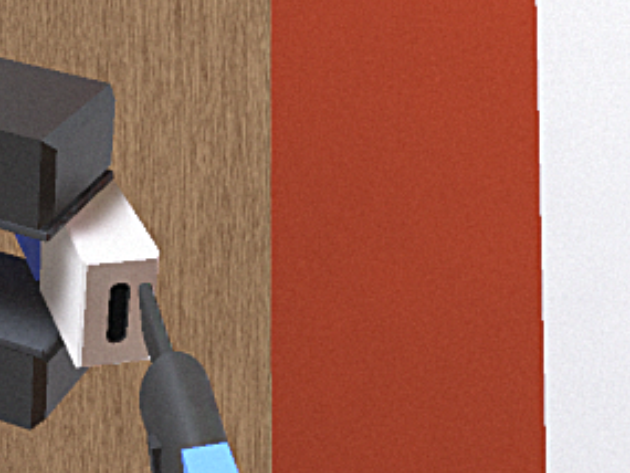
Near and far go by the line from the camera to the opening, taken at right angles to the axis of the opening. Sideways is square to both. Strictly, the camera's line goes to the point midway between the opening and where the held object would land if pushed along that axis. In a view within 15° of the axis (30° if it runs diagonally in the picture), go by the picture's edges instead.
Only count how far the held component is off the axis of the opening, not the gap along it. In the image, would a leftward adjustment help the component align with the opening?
Yes
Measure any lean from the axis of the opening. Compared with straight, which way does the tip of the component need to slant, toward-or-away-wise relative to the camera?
Toward the camera
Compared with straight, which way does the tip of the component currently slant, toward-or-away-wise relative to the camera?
Away from the camera
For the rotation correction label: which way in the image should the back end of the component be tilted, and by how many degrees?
Right, 7°
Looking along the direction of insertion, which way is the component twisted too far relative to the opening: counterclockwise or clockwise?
counterclockwise
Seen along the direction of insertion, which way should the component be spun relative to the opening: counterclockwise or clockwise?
It should be spun clockwise.
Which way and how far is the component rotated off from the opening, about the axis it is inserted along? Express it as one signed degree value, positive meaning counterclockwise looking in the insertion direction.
+9°
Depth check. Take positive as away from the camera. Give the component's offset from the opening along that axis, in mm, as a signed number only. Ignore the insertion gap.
-2.1
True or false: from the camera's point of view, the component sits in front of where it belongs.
True
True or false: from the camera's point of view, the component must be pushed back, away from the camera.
True
